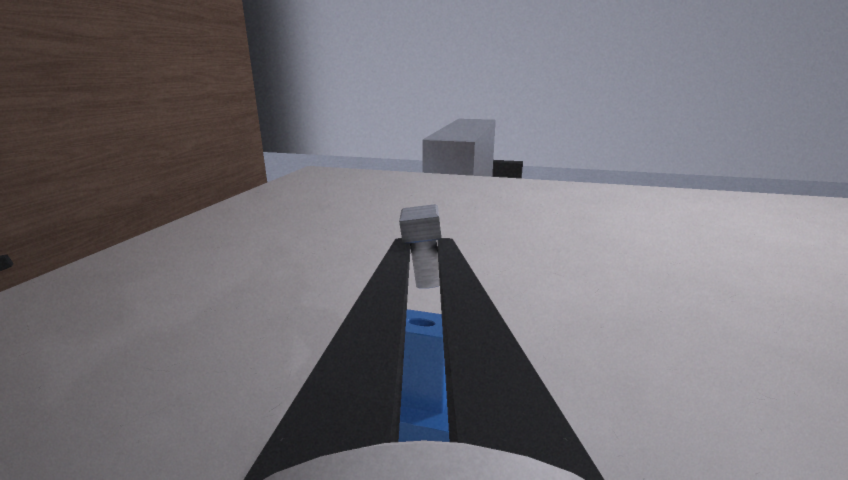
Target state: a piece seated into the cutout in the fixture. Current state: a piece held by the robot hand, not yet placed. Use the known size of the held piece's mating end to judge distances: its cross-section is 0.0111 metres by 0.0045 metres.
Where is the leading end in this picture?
x=429, y=286

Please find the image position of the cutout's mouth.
x=421, y=322

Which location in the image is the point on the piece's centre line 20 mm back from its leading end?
x=423, y=242

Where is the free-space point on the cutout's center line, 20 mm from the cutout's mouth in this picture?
x=421, y=279

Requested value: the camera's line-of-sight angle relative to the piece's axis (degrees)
63.6

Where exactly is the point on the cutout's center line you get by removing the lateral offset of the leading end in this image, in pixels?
x=421, y=294

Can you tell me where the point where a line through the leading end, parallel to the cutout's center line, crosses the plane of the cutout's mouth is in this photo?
x=429, y=313

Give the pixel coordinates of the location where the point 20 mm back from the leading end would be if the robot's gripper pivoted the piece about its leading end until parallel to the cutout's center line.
x=429, y=243

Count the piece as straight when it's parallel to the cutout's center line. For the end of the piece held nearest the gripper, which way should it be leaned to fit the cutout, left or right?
right

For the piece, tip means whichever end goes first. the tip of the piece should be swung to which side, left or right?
left

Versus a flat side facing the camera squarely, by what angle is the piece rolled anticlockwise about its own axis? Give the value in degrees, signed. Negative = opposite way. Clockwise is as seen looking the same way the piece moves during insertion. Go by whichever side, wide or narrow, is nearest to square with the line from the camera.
-2.9

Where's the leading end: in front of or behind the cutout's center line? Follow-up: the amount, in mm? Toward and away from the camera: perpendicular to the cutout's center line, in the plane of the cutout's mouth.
6.9 mm behind

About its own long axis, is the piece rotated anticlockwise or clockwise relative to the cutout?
Anticlockwise

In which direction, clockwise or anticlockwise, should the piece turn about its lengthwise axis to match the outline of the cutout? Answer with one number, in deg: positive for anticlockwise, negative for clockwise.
-15.2

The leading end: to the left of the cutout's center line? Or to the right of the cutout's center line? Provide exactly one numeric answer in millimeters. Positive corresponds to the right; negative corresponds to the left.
3.4
